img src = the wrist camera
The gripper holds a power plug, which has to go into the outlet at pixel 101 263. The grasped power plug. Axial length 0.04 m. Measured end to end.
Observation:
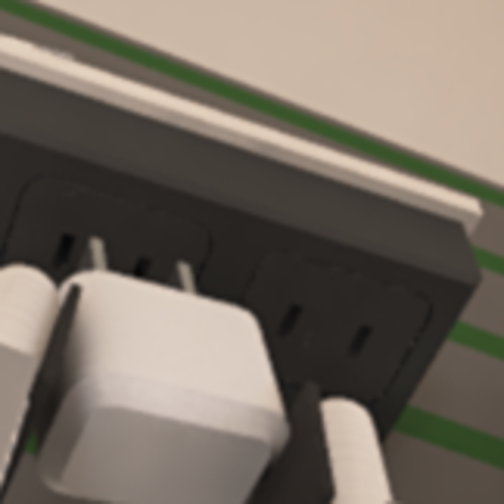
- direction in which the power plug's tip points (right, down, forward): [-0.16, -0.60, 0.78]
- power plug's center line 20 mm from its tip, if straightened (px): (127, 355)
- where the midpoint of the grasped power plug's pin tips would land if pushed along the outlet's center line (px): (136, 179)
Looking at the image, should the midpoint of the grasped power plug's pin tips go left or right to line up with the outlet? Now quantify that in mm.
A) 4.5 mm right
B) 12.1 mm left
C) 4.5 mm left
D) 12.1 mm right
C
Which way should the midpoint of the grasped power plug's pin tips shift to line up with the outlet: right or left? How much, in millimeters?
4.5 mm left
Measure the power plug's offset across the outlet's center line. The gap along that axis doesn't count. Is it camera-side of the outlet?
Yes.
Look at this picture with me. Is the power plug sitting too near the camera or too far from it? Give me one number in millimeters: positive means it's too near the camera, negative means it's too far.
+15.8 mm
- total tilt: 7.4°
